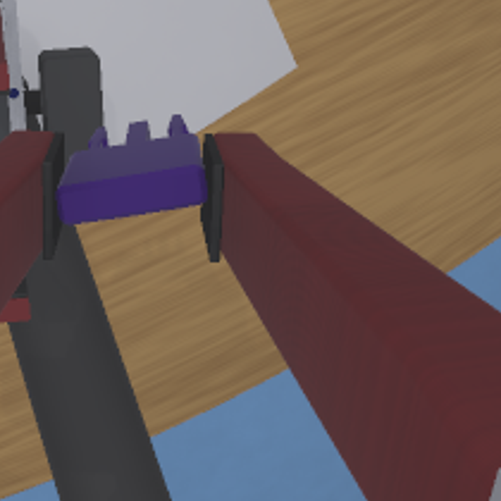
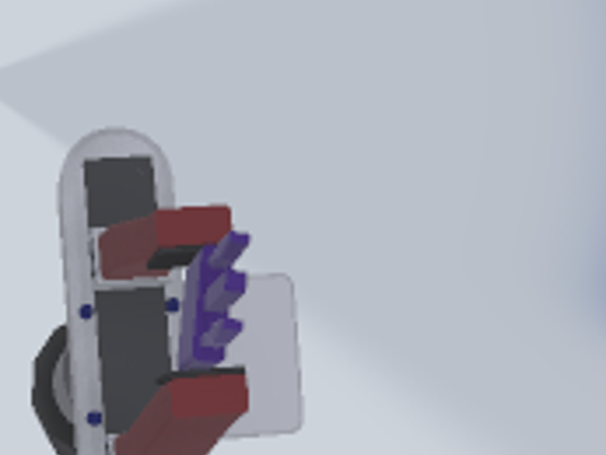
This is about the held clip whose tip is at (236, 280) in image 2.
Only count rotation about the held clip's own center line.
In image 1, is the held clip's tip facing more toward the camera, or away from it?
Away
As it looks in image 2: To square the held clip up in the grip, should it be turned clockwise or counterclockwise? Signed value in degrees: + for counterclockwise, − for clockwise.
11
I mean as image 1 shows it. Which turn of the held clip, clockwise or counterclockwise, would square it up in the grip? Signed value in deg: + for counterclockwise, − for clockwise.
-11
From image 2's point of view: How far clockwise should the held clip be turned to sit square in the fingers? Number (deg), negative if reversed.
-11
